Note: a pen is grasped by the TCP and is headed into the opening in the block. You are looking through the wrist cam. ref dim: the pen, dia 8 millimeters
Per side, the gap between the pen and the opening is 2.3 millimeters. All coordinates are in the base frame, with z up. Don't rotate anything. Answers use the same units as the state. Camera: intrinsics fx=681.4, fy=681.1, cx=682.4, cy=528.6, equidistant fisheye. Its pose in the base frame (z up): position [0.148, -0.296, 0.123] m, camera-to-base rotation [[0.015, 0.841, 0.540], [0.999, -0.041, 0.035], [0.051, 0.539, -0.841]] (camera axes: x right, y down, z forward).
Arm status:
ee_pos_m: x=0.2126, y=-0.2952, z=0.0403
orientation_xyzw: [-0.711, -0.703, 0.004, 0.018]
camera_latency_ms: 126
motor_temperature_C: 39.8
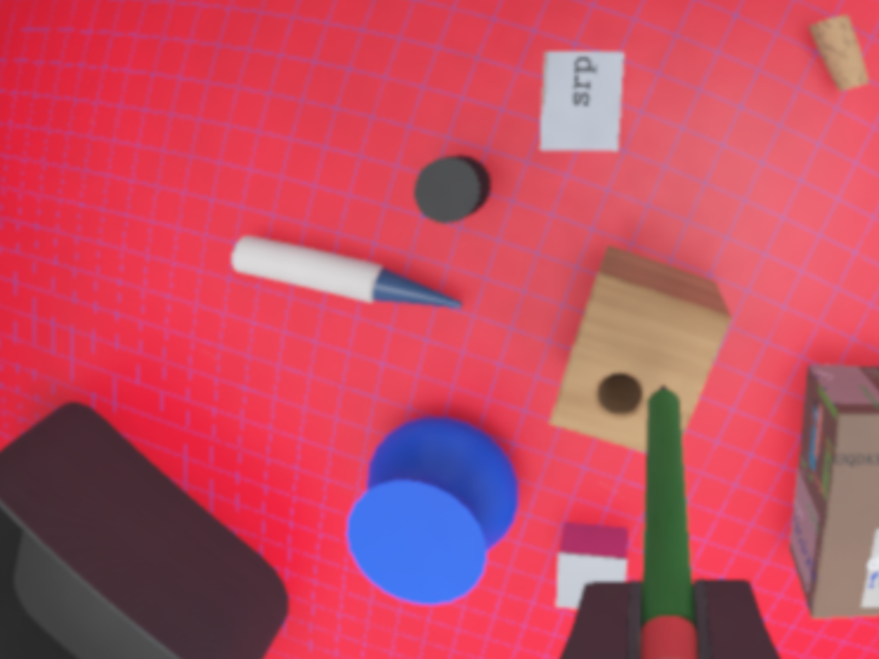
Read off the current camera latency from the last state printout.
126 ms

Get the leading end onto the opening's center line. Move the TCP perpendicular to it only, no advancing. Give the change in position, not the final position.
x=0.0061, y=-0.0120, z=0.0000

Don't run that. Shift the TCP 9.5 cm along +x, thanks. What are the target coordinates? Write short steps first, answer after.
Now at x=0.2126, y=-0.2952, z=0.0403
Move by x=0.0950, y=0.0000, z=0.0000
x: 0.2126 + 0.0950 = 0.3076
y: -0.2952 + 0.0000 = -0.2952
z: 0.0403 + 0.0000 = 0.0403
Answer: x=0.3076, y=-0.2952, z=0.0403
